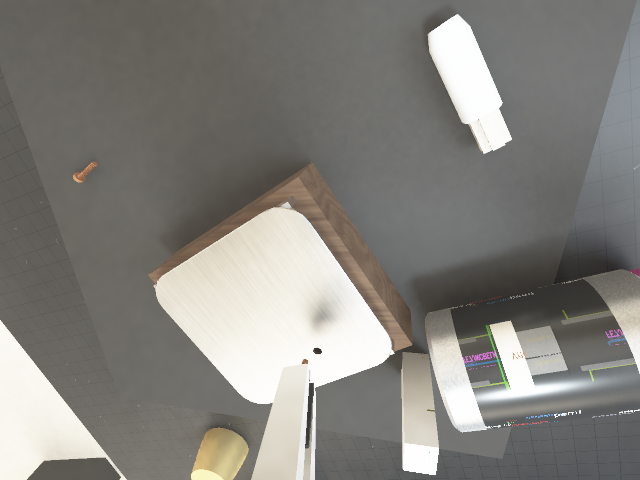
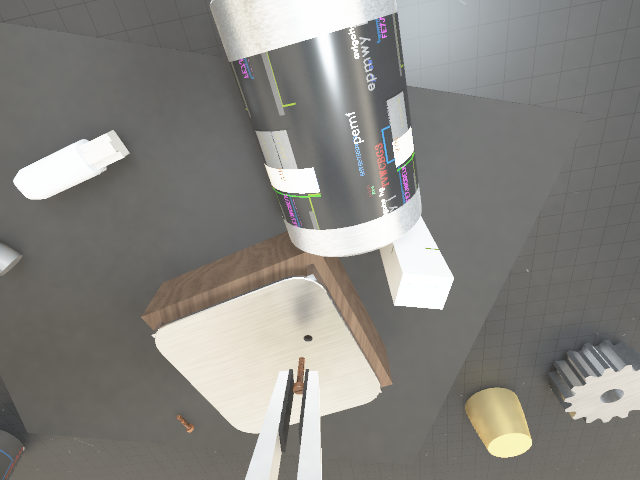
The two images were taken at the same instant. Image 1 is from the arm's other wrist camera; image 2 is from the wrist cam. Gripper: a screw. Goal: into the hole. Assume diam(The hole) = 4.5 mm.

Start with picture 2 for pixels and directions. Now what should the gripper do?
Move the screw 0.2 cm right and 0.3 cm closer to the camera. Then slide it straight in.
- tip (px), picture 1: [305, 361]
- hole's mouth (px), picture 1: [317, 351]
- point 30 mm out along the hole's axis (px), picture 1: [303, 400]
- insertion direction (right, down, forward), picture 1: [0.19, -0.42, 0.89]
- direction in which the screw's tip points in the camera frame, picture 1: [0.21, -0.39, 0.90]
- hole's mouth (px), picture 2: [308, 338]
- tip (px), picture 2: [302, 358]
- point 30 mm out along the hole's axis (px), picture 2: [305, 392]
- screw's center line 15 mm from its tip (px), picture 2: [299, 386]
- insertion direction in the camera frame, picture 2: [0.00, -0.51, 0.86]
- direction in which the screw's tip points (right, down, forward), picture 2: [0.03, -0.51, 0.86]
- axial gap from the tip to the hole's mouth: 1.0 cm
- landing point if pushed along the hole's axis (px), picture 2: [303, 343]
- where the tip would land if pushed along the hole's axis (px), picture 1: [310, 347]
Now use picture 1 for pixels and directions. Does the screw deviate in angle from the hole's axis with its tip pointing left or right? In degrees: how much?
Hard to tell from this view: somewhere between 30° left and 21° right. A closer look or another angle would help.
